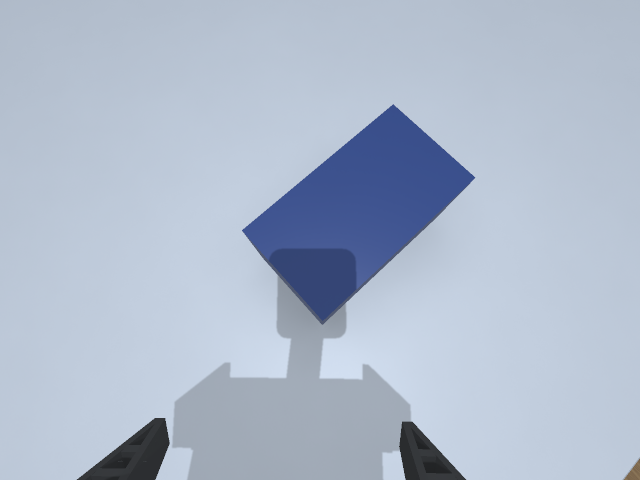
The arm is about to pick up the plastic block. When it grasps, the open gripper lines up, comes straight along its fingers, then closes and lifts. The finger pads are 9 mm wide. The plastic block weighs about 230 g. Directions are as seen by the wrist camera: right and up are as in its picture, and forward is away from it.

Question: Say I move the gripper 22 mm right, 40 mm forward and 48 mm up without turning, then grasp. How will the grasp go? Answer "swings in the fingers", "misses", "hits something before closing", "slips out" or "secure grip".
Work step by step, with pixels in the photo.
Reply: Open fingertips: [269, 252] and [435, 253]
Their height above the table: 64 mm
Way in: clear.
Between the pads: nothing. They close 6 mm short of it.
Answer: misses

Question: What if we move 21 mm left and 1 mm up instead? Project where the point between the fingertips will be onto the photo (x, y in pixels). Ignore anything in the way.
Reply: [206, 427]

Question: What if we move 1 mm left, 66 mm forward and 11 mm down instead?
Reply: [297, 377]
